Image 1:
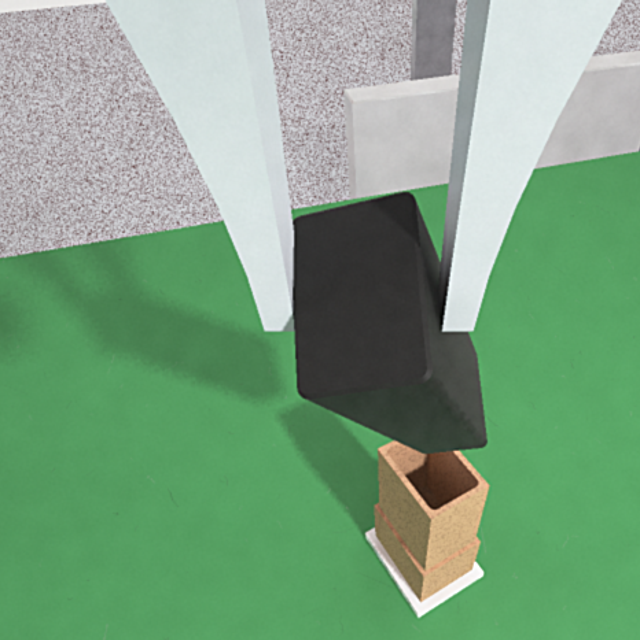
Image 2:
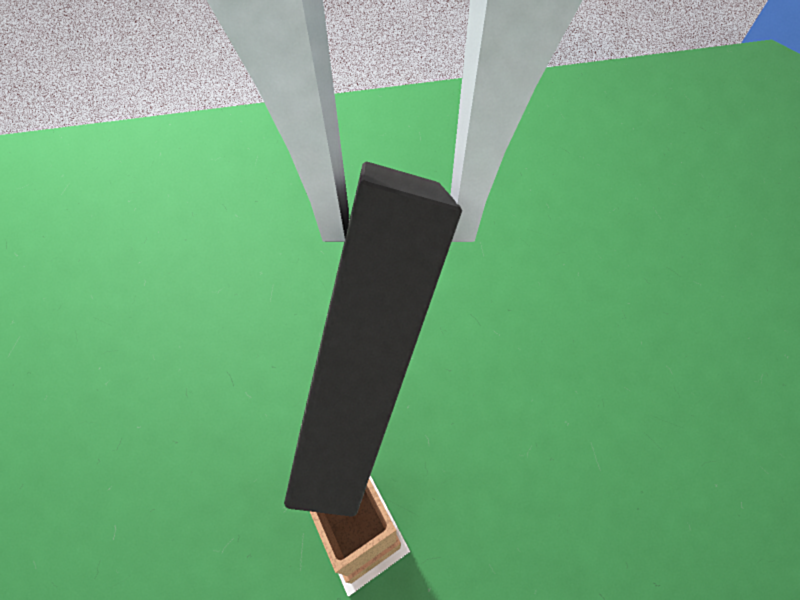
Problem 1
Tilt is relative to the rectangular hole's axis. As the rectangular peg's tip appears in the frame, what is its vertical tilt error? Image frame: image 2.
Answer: Tip tilted down

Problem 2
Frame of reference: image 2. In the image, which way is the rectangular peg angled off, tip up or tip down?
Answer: Tip down

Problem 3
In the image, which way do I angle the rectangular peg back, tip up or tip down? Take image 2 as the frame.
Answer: Tip up

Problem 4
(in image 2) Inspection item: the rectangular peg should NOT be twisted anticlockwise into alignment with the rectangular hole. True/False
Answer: False

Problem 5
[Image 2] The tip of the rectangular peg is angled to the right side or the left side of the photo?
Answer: It is angled to the left side.

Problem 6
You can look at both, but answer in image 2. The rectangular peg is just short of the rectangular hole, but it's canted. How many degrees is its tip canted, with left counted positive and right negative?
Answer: +15°

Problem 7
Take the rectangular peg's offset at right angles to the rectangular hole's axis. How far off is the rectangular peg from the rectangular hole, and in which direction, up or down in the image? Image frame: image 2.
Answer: 4 mm up

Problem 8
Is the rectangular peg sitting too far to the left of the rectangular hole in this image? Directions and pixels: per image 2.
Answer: Yes

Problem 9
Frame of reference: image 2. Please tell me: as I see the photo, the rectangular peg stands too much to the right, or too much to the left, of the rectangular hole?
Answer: Too much to the left
